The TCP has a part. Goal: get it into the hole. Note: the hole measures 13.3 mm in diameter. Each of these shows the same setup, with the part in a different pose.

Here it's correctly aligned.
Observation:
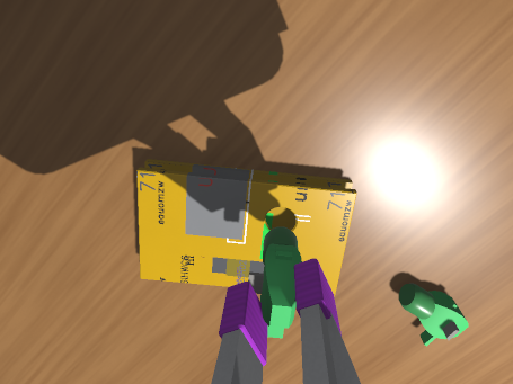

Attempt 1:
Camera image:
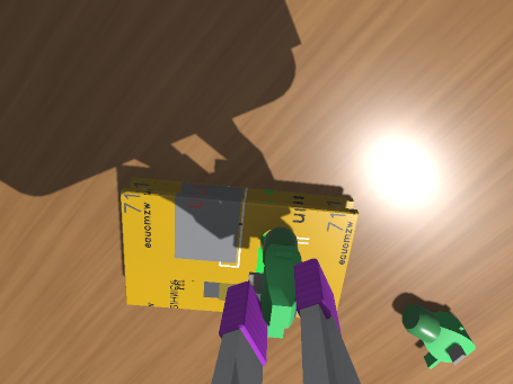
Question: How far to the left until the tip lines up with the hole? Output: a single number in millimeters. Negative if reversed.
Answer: +1.5
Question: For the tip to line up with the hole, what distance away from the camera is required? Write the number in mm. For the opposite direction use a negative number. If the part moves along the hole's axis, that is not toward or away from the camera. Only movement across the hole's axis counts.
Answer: +2.9
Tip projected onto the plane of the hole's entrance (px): (280, 237)
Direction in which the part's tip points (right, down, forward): [0.00, -0.32, 0.95]

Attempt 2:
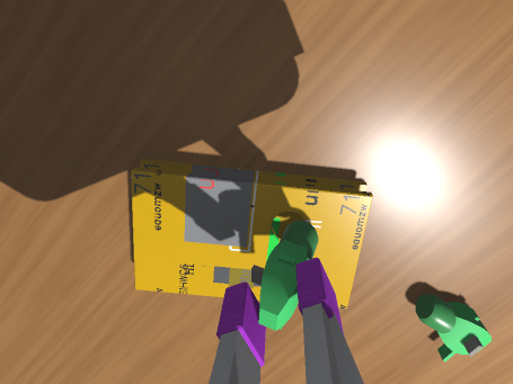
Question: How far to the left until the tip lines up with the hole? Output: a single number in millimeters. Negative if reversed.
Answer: +5.6
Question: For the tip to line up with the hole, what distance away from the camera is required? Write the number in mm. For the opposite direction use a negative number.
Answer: -0.6
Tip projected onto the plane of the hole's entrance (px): (303, 227)
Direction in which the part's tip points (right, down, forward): [0.34, -0.47, 0.81]

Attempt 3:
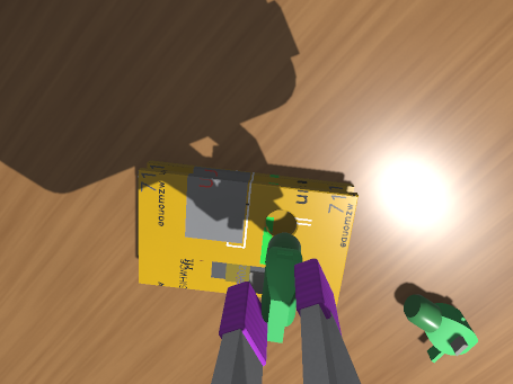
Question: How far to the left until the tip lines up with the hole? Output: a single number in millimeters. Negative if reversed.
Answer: +1.8
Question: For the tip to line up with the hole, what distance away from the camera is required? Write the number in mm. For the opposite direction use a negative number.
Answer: -3.2
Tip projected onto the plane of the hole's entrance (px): (285, 231)
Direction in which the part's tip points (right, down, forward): [0.06, -0.21, 0.98]

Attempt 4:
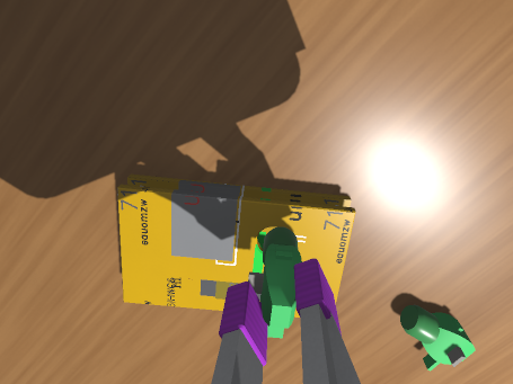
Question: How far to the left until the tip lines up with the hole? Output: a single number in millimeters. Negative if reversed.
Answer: +2.8
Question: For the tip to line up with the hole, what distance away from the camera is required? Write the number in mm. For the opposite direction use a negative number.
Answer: +2.0
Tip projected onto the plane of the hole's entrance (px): (280, 237)
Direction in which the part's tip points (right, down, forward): [0.00, -0.32, 0.95]

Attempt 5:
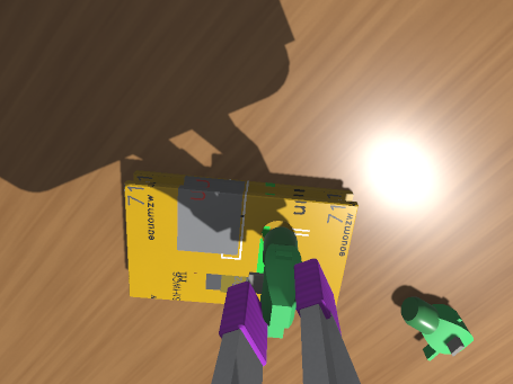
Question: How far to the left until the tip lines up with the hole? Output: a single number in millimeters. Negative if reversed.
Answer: +1.1
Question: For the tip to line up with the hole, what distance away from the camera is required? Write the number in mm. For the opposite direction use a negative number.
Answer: +1.3
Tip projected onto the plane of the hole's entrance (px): (280, 233)
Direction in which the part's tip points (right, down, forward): [0.00, -0.32, 0.95]

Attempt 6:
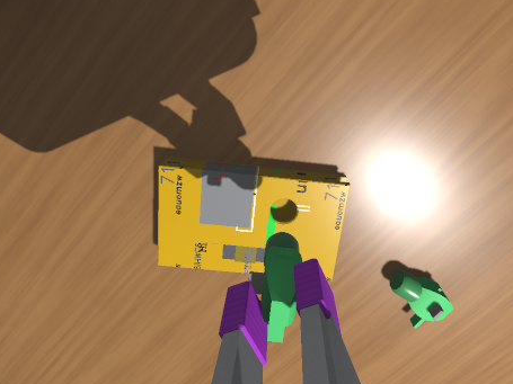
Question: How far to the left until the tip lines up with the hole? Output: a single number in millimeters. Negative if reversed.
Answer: -0.9
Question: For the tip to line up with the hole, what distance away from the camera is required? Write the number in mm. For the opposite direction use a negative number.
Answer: +2.5
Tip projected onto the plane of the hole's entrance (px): (281, 206)
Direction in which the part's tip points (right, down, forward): [0.03, -0.22, 0.97]

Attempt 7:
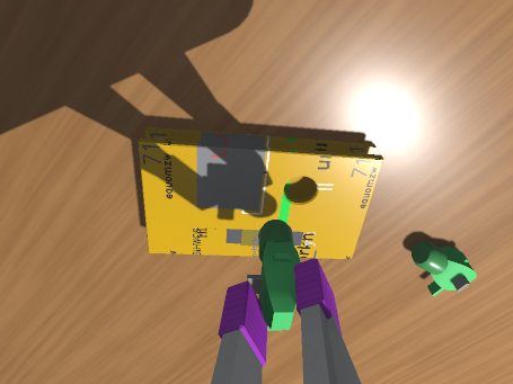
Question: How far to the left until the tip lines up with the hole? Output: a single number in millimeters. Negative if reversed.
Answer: -11.8
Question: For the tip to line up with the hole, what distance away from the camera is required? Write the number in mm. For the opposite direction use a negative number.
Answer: -10.4
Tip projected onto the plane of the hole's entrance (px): (274, 214)
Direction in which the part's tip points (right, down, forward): [-0.07, -0.47, 0.88]
